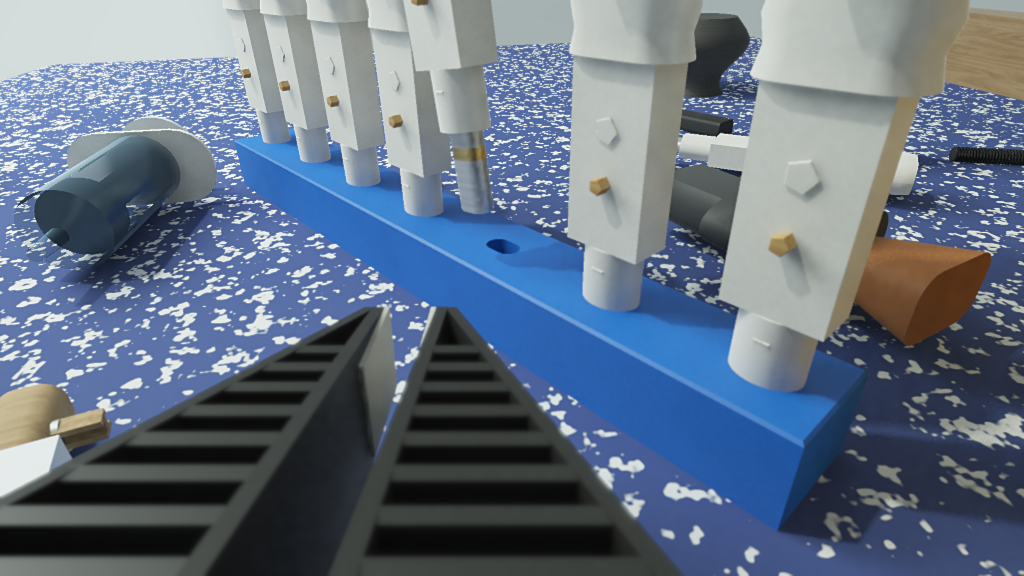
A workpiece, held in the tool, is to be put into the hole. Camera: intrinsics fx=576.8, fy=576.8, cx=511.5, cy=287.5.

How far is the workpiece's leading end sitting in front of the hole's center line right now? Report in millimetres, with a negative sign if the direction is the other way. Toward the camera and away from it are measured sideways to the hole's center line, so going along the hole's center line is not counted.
+5.4
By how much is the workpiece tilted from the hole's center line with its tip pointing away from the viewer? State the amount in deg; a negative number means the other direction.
-7
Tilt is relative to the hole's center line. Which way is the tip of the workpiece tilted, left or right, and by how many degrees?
Right, 6 degrees
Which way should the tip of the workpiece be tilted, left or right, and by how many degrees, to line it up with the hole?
Left, 6 degrees
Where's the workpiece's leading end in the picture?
x=478, y=209
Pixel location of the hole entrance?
x=503, y=246
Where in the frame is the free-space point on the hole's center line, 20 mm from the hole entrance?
x=500, y=159
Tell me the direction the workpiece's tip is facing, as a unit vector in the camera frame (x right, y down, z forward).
[0.12, 0.91, 0.40]
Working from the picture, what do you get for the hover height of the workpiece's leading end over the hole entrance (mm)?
11.3 mm
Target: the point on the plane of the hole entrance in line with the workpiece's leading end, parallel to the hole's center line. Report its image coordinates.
x=480, y=258
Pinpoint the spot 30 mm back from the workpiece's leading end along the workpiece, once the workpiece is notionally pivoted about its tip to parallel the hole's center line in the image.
x=469, y=54
